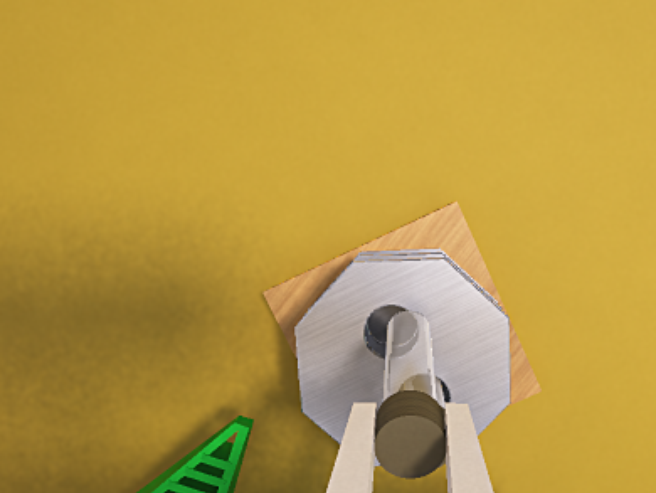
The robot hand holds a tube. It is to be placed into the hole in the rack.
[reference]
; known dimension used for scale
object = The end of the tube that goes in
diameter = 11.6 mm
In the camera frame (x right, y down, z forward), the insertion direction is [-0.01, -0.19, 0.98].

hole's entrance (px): (391, 332)
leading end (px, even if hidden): (408, 329)
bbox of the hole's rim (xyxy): [364, 305, 418, 358]
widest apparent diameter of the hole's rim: 54 px
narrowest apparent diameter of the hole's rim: 52 px
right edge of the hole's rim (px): (418, 332)
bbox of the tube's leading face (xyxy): [389, 311, 427, 346]
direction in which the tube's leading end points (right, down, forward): [-0.01, -0.36, 0.93]
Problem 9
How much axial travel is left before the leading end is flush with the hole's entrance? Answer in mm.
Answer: Unclear when looking along the axis: about 0 to 14 mm. A side view would help.
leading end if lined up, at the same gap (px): (390, 339)
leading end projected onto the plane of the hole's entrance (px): (408, 323)
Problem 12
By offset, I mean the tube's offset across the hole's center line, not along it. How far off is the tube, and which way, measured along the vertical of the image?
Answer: 2.7 mm toward the top
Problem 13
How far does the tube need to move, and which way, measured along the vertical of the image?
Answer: 2.7 mm toward the bottom
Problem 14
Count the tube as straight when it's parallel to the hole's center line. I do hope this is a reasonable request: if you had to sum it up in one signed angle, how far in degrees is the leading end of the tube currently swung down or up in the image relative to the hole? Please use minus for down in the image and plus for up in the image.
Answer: +10°
